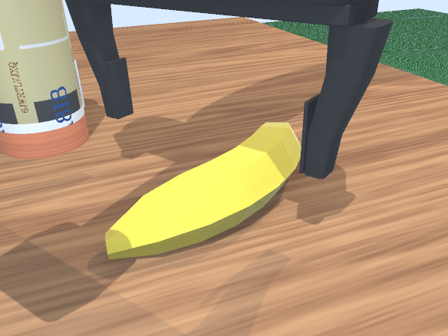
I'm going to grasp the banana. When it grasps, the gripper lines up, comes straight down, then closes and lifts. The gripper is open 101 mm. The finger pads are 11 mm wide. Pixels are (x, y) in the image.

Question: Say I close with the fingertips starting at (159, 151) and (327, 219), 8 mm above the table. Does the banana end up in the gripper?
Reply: Yes.
